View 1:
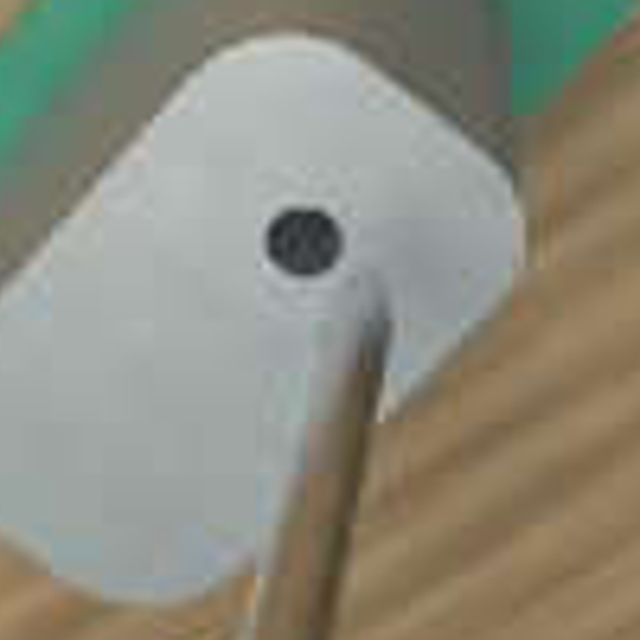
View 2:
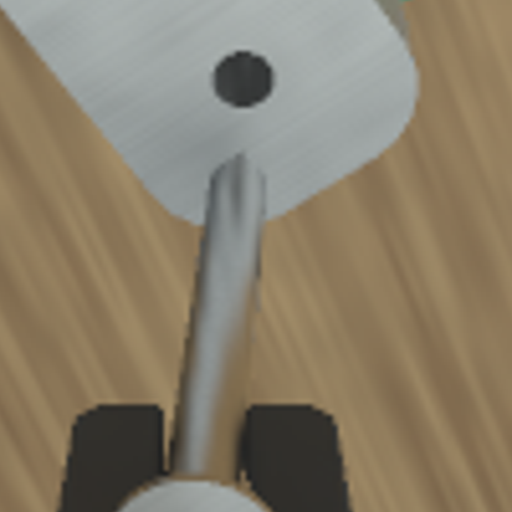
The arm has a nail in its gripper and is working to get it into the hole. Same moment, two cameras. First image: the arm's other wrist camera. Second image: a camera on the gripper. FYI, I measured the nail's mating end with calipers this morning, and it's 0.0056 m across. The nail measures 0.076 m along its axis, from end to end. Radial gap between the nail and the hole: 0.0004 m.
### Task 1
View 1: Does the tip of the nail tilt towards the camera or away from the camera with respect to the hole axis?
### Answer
Towards
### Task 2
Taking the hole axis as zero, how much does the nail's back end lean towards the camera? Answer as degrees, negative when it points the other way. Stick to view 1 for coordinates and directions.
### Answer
-5
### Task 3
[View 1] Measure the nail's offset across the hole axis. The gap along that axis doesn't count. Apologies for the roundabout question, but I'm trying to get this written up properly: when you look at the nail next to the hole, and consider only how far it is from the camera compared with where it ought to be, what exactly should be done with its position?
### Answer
Move it farther from the camera
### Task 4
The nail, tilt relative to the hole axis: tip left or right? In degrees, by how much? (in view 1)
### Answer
6 degrees right
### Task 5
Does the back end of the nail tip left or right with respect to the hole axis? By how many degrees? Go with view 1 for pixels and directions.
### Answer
6 degrees left
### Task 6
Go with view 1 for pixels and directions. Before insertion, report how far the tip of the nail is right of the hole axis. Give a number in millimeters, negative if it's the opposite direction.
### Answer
5.3
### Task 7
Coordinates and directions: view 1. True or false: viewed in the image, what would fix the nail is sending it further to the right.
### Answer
False
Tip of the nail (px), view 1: (369, 265)
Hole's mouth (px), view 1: (304, 242)
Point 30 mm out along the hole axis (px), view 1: (289, 436)
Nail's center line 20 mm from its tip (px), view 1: (336, 415)
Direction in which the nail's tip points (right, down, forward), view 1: [0.16, -0.51, 0.84]
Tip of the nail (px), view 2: (241, 155)
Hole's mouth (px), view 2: (243, 79)
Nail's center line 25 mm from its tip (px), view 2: (230, 254)
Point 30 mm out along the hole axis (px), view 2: (249, 225)
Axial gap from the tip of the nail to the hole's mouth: 6.4 mm
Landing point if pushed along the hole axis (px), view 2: (240, 127)
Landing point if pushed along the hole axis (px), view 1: (370, 229)
